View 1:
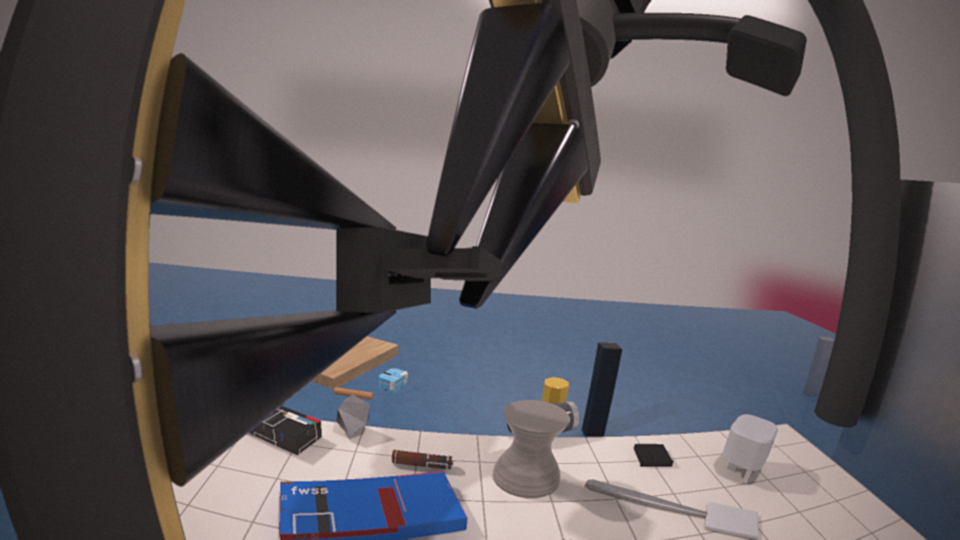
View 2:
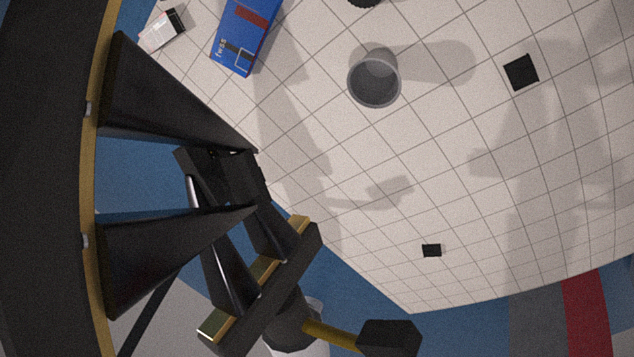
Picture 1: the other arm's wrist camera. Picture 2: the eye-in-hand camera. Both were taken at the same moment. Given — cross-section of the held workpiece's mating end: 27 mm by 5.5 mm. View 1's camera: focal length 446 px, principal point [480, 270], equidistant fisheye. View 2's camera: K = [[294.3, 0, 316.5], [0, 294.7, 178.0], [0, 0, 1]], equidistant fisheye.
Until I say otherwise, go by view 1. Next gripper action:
Turn the held workpiece 7 deg counterclockwise, as seen from its back end. Move the held workpiece 3.0 mm down in the image and 6.1 mm away from the camera. Then guide it straight in.
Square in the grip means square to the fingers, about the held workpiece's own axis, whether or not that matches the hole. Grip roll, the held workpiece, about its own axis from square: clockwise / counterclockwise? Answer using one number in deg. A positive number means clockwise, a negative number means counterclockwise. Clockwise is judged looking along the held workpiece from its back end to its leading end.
-28
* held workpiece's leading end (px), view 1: [400, 265]
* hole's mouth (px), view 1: [407, 274]
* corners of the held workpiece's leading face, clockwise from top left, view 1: [381, 249], [417, 261], [416, 278], [380, 268]
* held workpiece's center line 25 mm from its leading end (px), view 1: [479, 264]
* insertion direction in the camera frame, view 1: [-0.97, 0.00, 0.26]
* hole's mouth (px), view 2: [221, 168]
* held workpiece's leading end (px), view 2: [223, 181]
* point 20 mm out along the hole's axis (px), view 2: [244, 165]
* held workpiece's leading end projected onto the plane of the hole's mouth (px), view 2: [223, 181]
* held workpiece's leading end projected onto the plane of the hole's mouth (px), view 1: [399, 265]
